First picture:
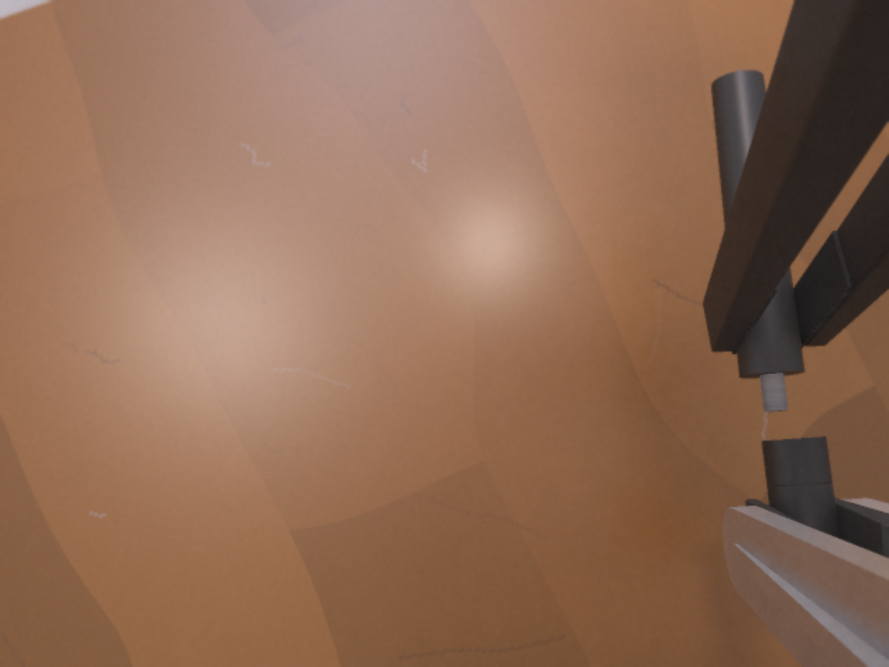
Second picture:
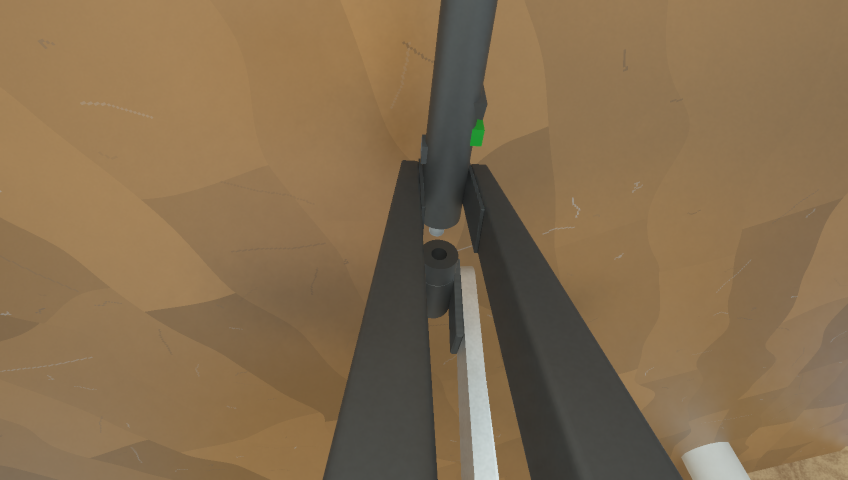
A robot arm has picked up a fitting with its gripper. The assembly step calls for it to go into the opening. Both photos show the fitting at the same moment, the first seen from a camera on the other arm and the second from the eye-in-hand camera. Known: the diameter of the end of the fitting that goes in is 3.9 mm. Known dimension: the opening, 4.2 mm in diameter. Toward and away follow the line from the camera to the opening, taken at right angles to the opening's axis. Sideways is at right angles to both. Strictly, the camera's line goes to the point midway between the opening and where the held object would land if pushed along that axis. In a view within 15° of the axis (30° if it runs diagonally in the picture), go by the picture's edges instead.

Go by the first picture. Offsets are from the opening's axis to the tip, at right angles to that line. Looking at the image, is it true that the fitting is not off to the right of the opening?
Yes
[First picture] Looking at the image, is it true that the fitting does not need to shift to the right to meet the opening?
No
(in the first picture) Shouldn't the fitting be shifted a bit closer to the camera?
Yes
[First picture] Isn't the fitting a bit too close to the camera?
No
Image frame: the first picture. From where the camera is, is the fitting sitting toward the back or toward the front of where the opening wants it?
back
